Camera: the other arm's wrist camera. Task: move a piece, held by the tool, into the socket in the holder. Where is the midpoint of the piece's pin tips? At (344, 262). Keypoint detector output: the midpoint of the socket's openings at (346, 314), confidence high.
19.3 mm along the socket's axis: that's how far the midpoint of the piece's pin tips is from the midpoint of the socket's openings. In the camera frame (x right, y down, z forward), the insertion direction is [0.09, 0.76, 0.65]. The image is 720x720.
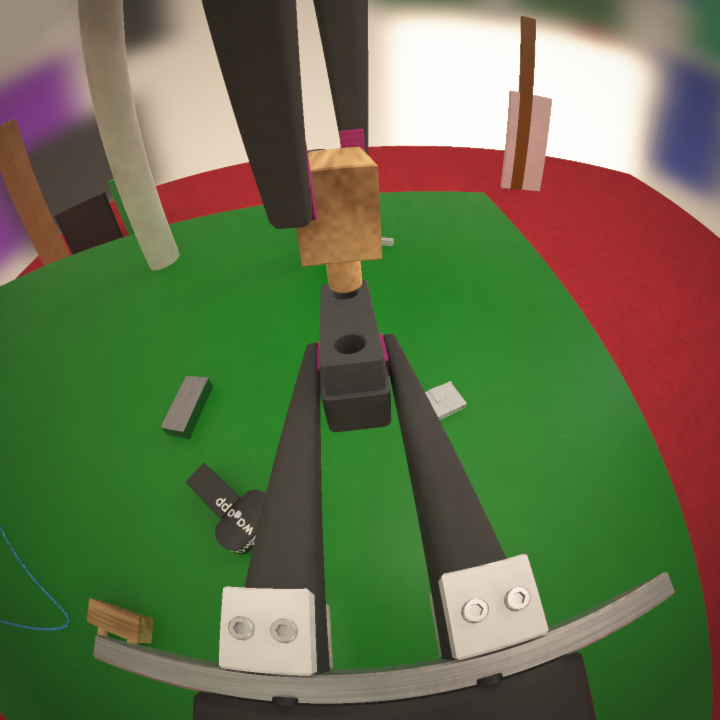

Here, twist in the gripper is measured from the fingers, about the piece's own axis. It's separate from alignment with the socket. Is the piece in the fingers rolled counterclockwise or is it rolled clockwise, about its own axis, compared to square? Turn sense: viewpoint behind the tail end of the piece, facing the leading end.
counterclockwise

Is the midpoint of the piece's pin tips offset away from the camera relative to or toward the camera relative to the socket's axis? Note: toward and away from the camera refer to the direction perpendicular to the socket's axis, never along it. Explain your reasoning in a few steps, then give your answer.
Leading end at (344, 262), socket at (346, 314)
Gap along the axis ≈ 19.3 mm
Pushed straight in, it lands at (351, 317)
Its miss has a component of 3.6 px toward the camera
Scale that way ≈ 1.69 px/mm
Offset = 3.6 / 1.69 = 2.1 mm
So: toward

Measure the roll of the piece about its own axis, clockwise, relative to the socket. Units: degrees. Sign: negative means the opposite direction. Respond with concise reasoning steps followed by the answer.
Across its leading end, its midline runs from (330, 263) to (358, 261)
Matched to the socket, that would run from (330, 263) to (358, 260)
So it's rolled about 1° clockwise
So: 1

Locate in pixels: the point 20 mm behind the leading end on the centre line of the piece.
(337, 194)

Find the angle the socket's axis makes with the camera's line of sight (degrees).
57

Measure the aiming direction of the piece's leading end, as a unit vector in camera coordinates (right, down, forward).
[0.07, 0.76, 0.64]

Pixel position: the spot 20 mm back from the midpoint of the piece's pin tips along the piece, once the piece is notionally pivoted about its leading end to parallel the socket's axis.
(336, 195)
